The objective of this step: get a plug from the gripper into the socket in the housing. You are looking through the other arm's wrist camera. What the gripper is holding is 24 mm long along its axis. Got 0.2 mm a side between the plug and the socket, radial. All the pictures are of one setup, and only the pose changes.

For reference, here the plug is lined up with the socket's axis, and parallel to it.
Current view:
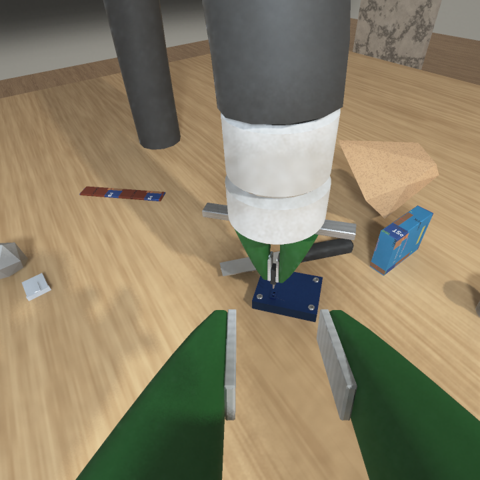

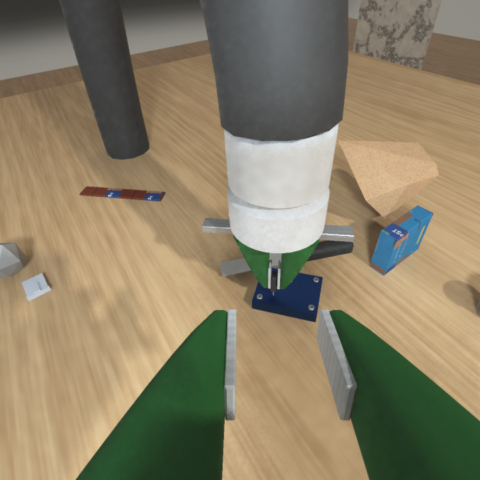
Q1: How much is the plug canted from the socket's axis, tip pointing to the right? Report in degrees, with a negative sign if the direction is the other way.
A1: 0
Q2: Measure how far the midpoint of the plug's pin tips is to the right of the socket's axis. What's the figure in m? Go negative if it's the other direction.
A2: 0.0001
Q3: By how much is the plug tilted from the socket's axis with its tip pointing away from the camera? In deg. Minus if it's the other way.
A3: 0
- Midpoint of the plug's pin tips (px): (273, 293)
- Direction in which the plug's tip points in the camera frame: [0.04, 0.74, 0.67]
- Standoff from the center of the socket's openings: 0.0007 m

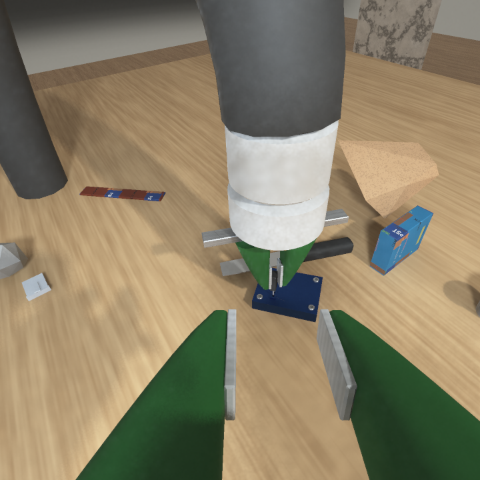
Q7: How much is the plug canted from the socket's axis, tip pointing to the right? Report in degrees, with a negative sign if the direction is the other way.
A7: 0
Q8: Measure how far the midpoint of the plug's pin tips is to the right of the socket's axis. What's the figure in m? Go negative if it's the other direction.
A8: 0.0000
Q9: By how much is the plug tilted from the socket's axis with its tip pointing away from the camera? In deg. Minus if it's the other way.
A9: 0
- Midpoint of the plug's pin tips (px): (273, 292)
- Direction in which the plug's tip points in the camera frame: [0.05, 0.73, 0.68]
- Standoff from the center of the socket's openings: 0.0016 m
